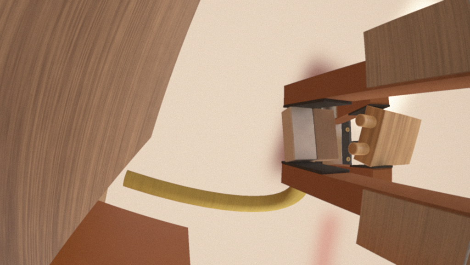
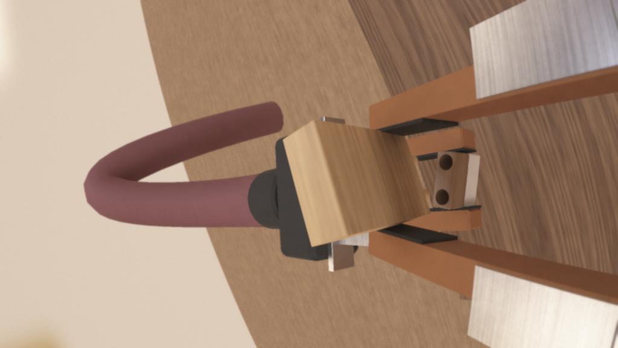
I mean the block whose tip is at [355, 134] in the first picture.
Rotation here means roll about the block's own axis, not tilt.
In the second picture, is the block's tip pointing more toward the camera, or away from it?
Away
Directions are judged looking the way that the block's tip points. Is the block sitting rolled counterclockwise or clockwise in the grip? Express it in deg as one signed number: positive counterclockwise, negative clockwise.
20.4
